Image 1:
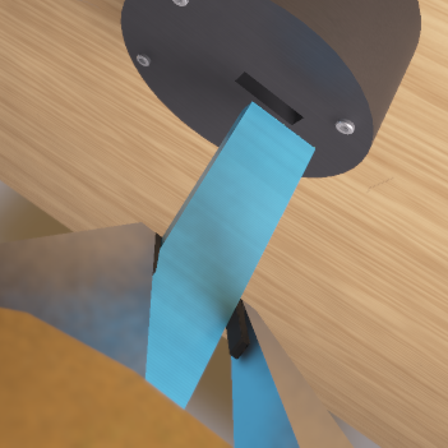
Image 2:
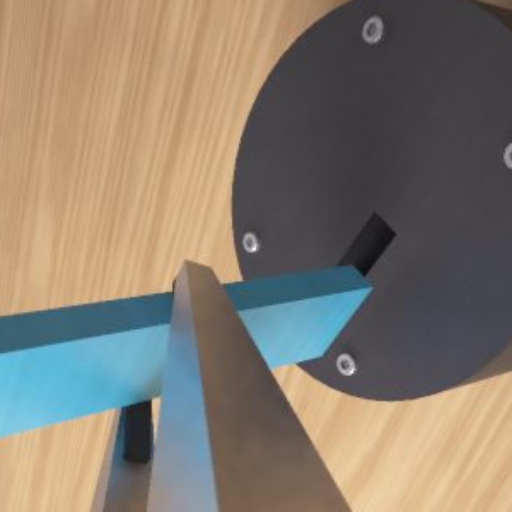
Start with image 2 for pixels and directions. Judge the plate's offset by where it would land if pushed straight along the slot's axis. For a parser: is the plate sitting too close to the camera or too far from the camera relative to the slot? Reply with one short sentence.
It is too close to the camera.

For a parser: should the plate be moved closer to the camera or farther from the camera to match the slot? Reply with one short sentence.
It should be moved farther from the camera.

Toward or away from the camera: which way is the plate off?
Toward the camera

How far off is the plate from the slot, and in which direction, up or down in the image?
11 mm down

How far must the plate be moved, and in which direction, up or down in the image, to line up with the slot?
11 mm up

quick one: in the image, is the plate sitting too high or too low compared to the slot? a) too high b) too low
b
